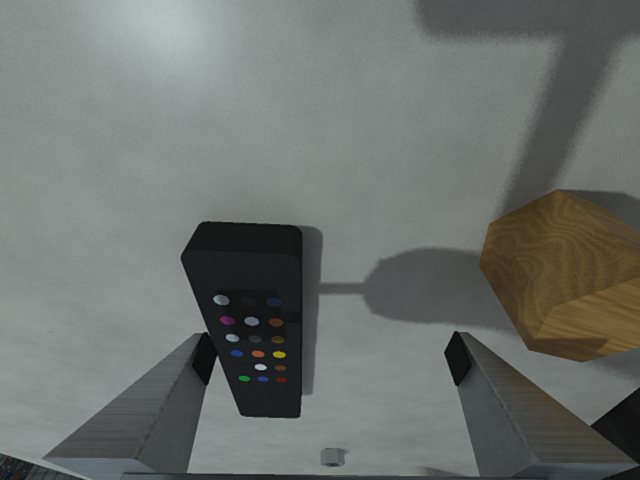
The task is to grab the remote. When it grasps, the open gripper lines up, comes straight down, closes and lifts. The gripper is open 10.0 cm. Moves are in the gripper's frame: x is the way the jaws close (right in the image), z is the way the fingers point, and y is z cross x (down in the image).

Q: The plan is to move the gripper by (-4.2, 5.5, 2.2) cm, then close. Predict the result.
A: It's held firmly, and lifts cleanly.

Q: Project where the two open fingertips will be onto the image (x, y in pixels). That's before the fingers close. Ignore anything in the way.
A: (181, 356) and (342, 356)
